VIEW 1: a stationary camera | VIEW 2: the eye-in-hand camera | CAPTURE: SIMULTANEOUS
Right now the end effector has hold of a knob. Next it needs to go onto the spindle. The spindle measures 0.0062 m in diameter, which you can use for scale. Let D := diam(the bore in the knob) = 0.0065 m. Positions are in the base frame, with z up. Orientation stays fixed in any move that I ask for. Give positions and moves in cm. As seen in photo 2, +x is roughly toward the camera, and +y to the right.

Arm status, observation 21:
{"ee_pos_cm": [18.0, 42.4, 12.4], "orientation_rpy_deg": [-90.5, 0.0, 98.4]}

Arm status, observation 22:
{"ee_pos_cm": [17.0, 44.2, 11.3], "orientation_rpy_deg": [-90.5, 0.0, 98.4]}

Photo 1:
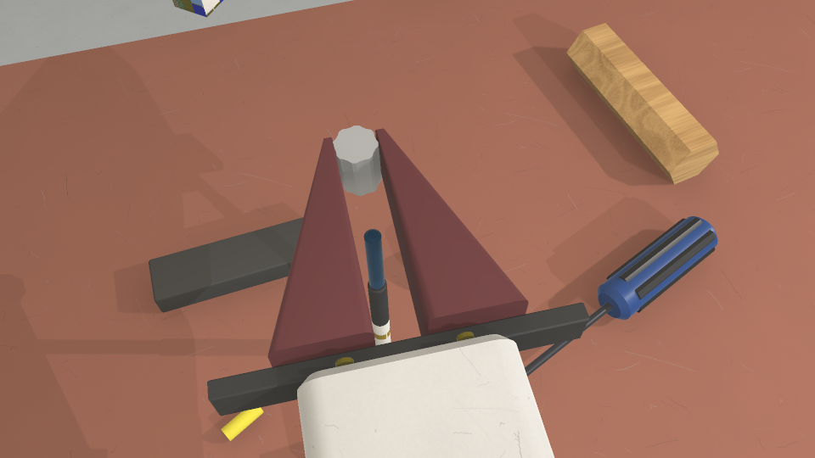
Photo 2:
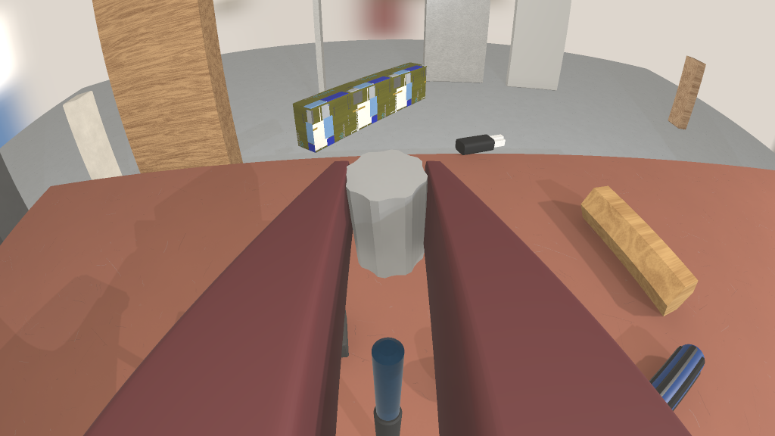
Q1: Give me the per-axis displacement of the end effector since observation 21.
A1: [-1.0, 1.8, -1.1]
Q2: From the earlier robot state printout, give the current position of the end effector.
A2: [17.0, 44.2, 11.3]
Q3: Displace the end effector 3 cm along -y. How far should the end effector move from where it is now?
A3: [0.0, -3.0, 0.0]
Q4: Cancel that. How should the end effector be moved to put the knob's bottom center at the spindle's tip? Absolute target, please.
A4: [19.4, 44.5, 11.2]
